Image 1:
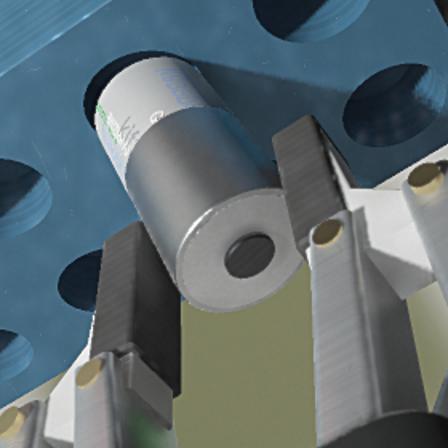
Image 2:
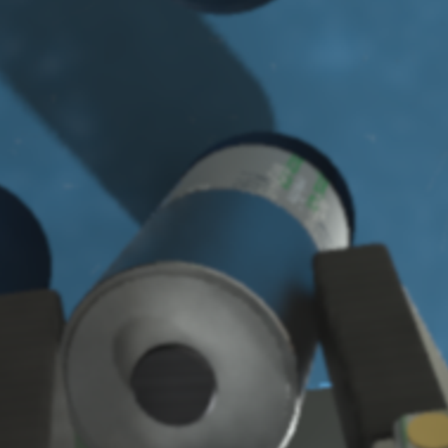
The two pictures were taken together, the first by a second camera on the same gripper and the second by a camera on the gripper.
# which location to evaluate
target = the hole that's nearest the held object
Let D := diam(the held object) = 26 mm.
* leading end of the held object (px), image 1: [153, 110]
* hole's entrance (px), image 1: [146, 100]
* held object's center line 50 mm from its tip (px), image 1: [248, 253]
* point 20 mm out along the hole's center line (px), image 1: [159, 162]
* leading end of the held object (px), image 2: [256, 233]
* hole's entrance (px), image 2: [262, 224]
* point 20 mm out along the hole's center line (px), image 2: [273, 261]
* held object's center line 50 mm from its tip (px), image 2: [175, 382]
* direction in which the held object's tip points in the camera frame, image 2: [0.18, -0.22, 0.96]
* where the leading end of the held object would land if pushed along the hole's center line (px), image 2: [253, 225]
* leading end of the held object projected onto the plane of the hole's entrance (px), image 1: [150, 97]
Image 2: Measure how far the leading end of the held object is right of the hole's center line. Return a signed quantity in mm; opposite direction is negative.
-1.2
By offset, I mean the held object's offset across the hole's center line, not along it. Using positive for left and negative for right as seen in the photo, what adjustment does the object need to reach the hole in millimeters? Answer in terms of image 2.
-1.2 mm
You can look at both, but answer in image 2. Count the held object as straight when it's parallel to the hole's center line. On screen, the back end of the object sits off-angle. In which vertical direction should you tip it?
Up
